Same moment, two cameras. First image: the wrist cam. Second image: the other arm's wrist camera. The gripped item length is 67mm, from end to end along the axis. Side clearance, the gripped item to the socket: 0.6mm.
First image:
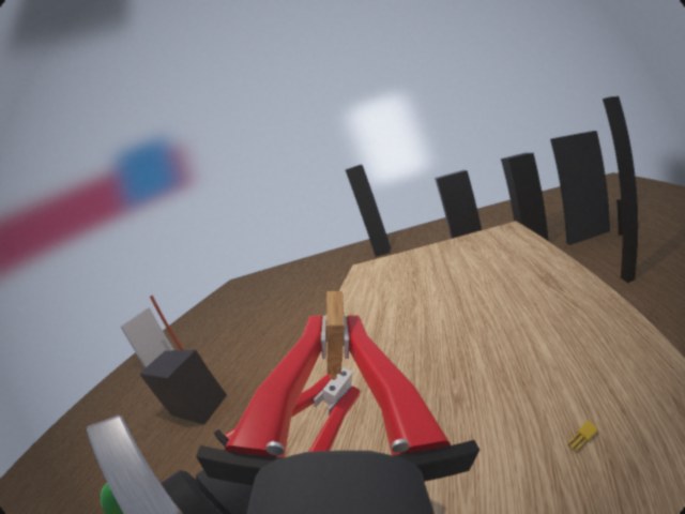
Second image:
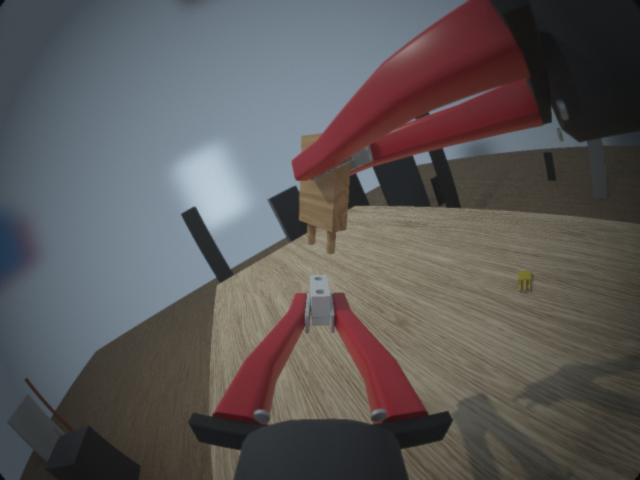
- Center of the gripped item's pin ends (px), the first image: (333, 367)
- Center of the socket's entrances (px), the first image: (338, 380)
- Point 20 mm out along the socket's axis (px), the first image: (338, 367)
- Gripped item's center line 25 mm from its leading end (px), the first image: (334, 348)
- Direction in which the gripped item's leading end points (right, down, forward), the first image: [-0.04, 0.85, 0.52]
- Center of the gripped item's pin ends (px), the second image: (320, 248)
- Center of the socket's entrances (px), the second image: (319, 284)
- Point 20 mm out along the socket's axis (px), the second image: (319, 257)
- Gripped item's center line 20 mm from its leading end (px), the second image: (321, 216)
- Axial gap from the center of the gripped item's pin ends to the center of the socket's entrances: 29 mm
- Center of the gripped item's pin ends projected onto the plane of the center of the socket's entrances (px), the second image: (320, 290)
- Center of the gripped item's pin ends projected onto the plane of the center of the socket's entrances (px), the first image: (333, 386)

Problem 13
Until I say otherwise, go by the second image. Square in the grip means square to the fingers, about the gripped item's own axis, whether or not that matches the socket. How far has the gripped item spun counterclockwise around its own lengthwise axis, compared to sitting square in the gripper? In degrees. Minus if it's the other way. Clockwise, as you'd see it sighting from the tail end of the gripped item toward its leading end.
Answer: 0

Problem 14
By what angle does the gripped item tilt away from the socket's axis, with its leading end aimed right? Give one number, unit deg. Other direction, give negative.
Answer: -2

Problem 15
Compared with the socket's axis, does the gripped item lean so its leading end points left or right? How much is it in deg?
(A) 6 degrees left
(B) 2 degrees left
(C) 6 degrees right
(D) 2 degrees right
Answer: B

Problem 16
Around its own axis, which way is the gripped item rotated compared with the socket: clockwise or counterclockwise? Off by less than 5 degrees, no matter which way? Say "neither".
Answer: Counterclockwise

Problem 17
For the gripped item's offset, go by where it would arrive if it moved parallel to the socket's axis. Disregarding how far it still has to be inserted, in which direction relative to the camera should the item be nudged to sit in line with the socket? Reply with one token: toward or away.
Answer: away

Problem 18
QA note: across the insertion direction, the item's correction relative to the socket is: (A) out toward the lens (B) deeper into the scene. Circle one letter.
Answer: B
